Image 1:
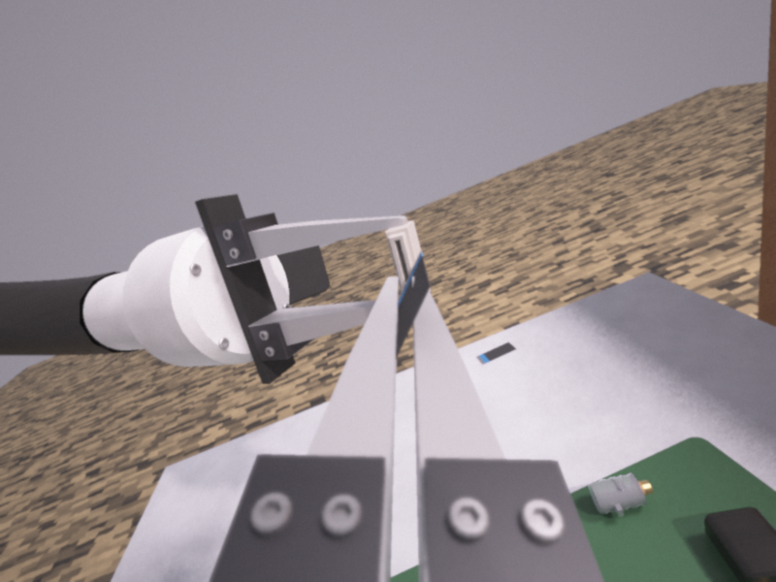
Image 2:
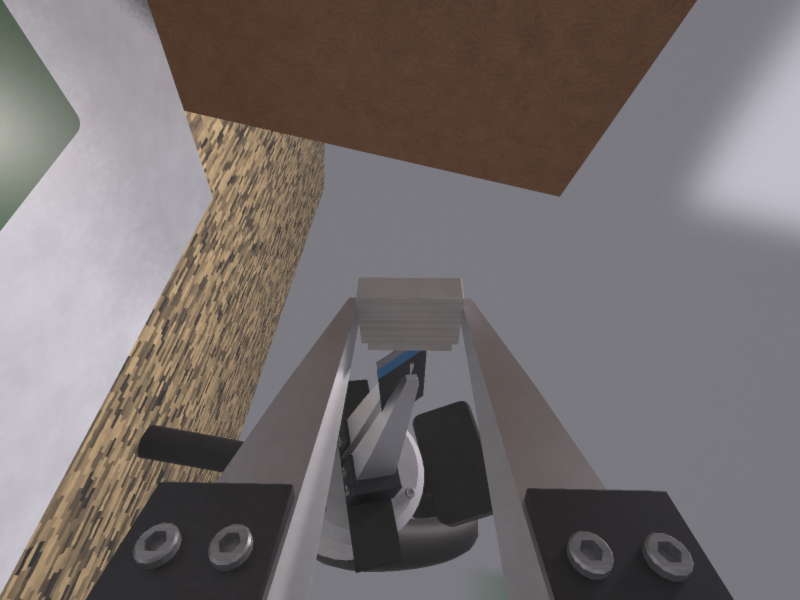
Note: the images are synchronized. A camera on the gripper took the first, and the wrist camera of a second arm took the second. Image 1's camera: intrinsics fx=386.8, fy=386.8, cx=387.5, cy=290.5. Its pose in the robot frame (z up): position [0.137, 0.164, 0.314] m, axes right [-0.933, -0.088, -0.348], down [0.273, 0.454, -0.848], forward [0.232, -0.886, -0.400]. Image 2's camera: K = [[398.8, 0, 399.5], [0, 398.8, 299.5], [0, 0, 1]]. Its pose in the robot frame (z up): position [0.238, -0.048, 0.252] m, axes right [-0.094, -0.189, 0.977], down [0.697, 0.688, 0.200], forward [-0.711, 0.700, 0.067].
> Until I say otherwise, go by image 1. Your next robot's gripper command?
Tilt the grasped workpiece's tail end 6.5 deg to the left, pivoting on its tip. Roll it 38.2 deg anticlockwise, as seen from its tail end. Move the grasped workpiece 1.3 mm to the left and 1.8 mm toward the top of the picture. Then push it straight in.
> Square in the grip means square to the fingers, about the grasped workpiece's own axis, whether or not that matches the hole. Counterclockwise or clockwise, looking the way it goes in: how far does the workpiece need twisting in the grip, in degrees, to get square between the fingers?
counterclockwise, 23.8 degrees
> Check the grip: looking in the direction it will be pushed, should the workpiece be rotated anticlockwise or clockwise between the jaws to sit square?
It should be rotated anticlockwise between the jaws.
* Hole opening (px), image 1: (404, 272)
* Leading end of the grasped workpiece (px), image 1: (408, 278)
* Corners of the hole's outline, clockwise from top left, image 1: (394, 241), (399, 240), (415, 301), (410, 302)
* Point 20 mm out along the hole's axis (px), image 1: (396, 288)
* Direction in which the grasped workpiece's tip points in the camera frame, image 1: [0.04, -0.25, 0.97]
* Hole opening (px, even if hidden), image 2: (409, 344)
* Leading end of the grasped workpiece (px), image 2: (402, 345)
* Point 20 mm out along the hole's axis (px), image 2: (409, 381)
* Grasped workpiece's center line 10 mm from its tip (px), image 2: (403, 362)
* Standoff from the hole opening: 1.5 mm
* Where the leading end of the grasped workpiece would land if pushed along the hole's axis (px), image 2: (402, 342)
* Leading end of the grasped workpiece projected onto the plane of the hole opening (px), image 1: (408, 277)
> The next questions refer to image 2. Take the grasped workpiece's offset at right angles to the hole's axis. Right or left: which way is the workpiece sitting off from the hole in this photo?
left
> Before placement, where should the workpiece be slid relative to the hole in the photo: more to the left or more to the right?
It should be slid more to the right.
